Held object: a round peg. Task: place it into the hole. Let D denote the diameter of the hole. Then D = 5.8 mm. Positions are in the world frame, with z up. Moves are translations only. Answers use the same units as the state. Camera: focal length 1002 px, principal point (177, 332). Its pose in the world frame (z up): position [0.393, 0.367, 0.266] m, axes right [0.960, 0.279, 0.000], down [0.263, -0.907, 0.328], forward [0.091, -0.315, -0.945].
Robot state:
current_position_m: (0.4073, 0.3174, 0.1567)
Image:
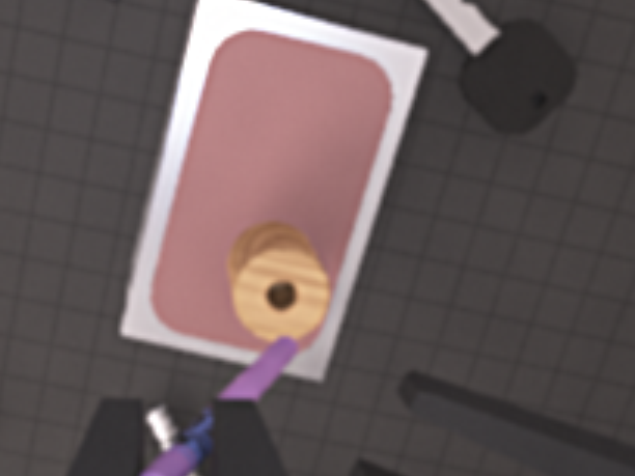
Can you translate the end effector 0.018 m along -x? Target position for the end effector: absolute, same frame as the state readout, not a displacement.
(0.3893, 0.3174, 0.1567)
